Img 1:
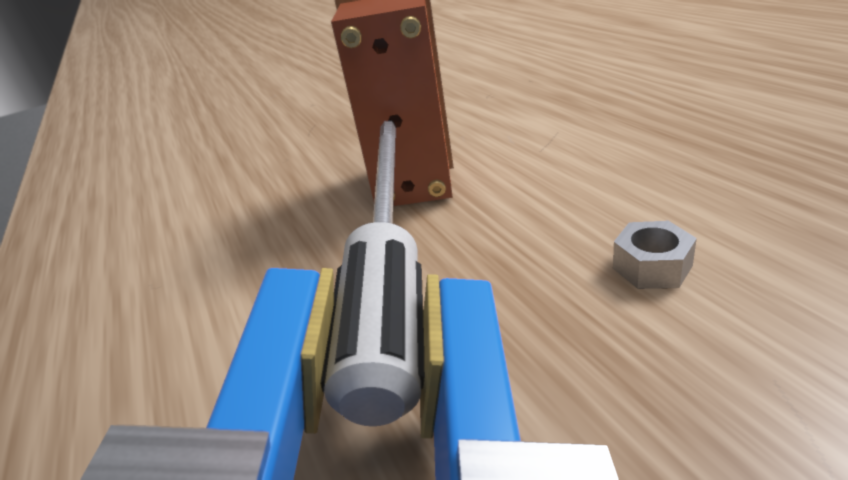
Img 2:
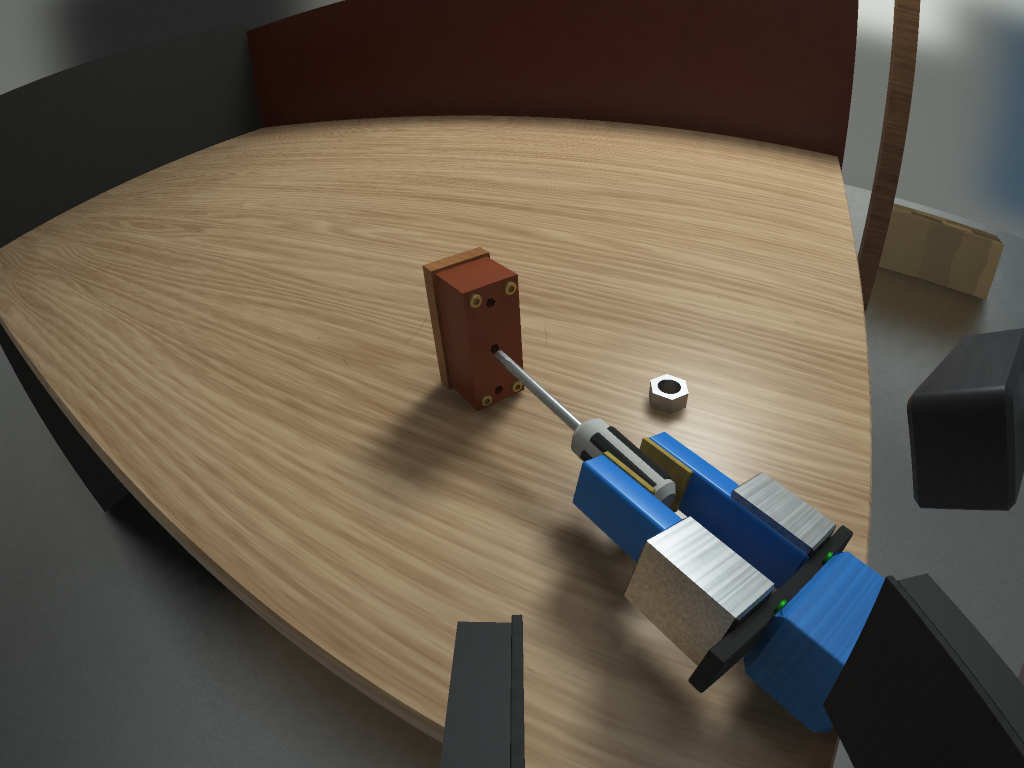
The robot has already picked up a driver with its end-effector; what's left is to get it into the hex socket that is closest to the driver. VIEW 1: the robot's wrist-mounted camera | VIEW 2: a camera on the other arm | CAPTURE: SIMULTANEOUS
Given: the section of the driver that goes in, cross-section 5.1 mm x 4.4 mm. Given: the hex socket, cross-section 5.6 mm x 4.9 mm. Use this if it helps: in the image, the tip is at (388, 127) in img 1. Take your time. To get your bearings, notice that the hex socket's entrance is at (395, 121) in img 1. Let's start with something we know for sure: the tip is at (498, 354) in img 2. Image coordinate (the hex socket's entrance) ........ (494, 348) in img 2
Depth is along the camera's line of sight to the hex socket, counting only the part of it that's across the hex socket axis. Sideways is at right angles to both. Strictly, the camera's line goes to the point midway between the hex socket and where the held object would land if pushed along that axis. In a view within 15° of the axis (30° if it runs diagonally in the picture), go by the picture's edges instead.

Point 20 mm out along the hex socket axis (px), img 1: (393, 144)
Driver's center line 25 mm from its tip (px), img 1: (385, 164)
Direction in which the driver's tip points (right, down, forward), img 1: [-0.03, -0.61, 0.79]
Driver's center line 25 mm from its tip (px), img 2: (528, 381)
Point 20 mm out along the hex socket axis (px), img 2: (517, 366)
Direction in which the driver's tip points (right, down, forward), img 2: [-0.57, -0.52, 0.64]
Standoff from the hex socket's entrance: 7 mm
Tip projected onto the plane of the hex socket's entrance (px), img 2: (491, 348)
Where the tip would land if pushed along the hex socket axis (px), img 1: (388, 119)
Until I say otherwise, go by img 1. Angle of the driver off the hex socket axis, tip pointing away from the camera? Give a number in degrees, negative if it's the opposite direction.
-4
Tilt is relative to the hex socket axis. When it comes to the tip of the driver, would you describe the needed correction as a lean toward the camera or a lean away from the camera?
Away
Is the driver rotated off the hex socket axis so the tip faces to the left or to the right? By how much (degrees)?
Left, 1°
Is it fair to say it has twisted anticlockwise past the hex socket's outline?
No
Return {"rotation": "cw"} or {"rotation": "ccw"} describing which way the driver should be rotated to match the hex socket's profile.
{"rotation": "ccw"}
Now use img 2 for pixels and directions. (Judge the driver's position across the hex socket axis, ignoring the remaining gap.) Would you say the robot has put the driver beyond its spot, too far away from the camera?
No
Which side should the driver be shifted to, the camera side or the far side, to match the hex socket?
The far side, 2 mm.
